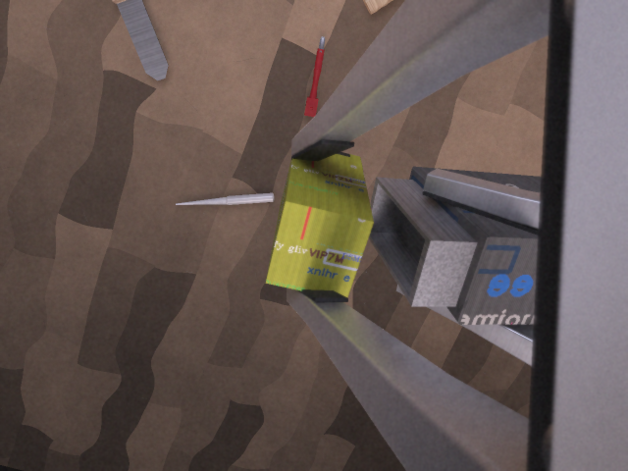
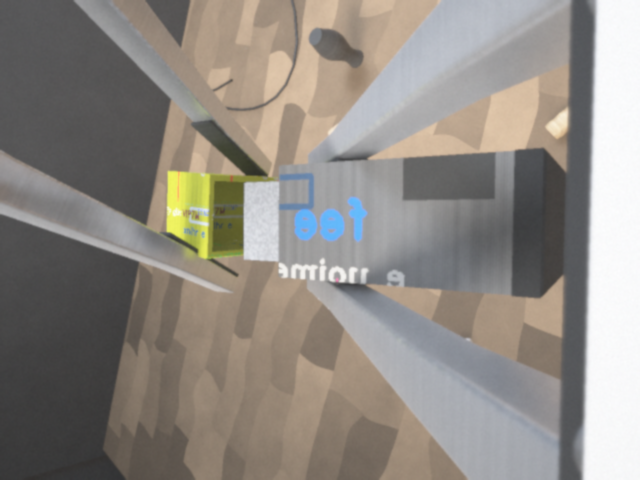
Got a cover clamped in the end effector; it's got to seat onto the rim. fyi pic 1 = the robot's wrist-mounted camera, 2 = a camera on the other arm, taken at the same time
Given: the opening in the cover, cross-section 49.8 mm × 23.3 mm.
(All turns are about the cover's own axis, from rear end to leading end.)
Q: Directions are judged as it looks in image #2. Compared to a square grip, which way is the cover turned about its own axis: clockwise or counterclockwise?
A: counterclockwise

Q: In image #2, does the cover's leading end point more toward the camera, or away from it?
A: toward

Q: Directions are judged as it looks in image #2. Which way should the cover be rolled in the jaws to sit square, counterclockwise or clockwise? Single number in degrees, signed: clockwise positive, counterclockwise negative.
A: +27
